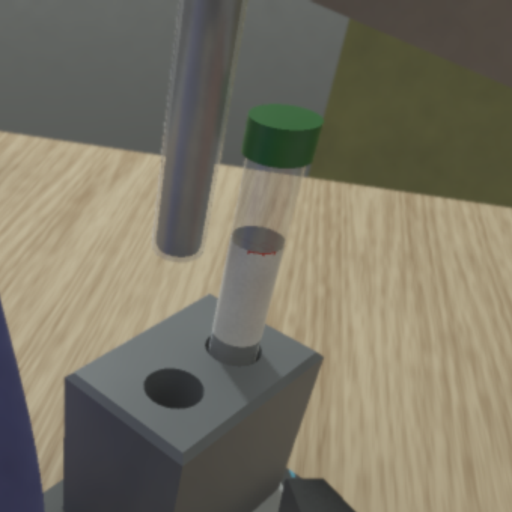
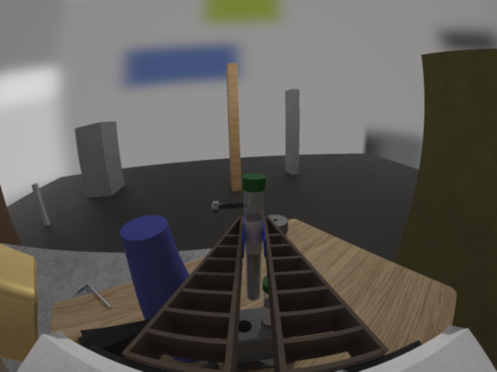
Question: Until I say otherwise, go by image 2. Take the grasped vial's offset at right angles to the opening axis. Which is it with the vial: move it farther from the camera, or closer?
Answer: Move it closer to the camera, 12 mm.

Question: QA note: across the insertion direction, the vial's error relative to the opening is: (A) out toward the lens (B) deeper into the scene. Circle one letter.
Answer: B

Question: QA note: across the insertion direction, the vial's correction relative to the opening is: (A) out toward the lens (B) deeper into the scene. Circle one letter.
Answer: A

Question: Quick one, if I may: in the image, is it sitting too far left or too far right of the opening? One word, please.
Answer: right
